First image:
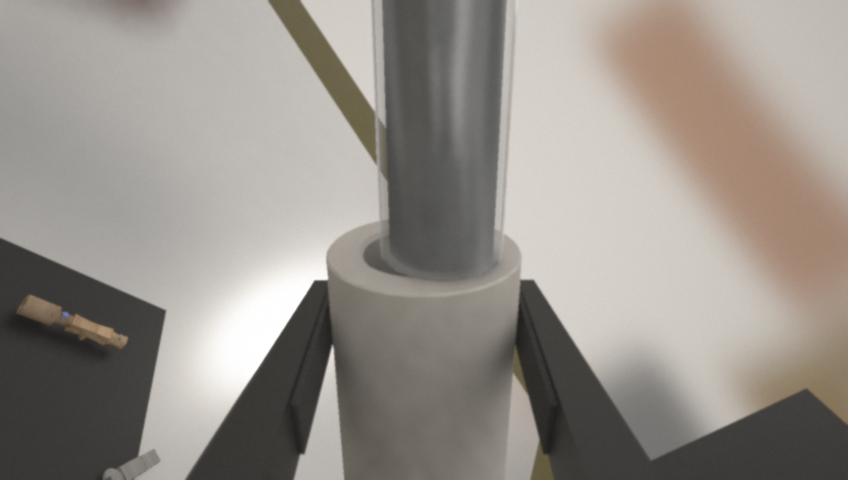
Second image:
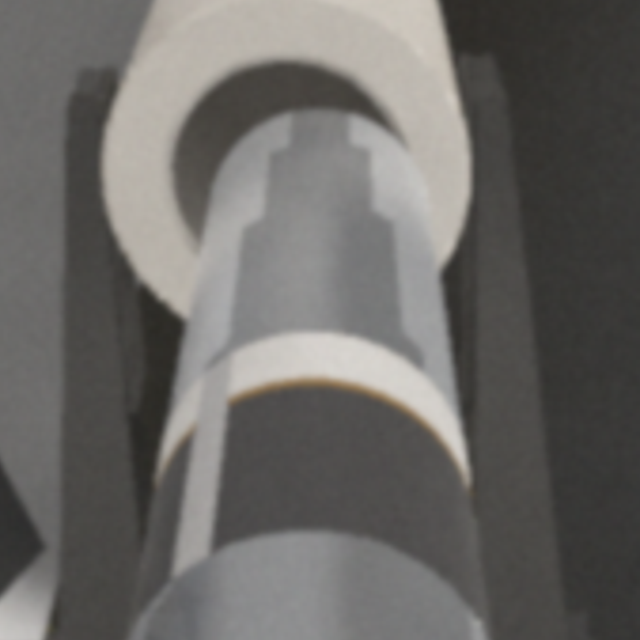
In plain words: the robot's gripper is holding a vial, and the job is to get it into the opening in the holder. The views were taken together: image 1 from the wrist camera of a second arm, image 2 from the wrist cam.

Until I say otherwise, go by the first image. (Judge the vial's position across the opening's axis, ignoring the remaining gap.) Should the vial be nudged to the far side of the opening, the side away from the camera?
Yes

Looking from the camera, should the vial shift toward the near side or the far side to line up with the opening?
Far side

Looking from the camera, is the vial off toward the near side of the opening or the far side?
Near side

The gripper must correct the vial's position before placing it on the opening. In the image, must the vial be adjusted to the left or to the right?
To the left

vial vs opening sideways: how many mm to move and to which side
3.4 mm, left

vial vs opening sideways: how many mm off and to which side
3.4 mm, right
